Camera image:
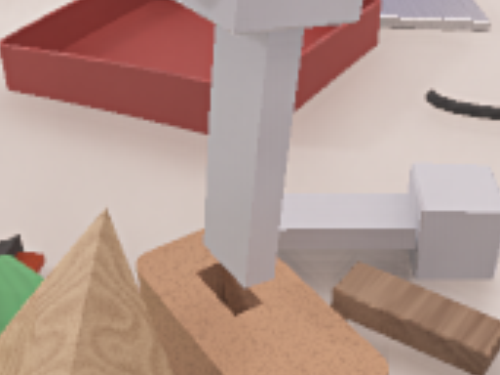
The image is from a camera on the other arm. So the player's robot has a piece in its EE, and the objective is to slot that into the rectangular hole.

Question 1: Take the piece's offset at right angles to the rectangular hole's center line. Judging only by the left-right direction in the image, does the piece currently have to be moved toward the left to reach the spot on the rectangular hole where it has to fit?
Yes
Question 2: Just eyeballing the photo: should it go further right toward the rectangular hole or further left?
It should go further left.
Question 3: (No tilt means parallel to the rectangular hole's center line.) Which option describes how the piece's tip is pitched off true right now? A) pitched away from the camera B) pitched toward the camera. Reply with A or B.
B
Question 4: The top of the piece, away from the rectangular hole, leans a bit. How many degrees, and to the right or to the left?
6° to the right
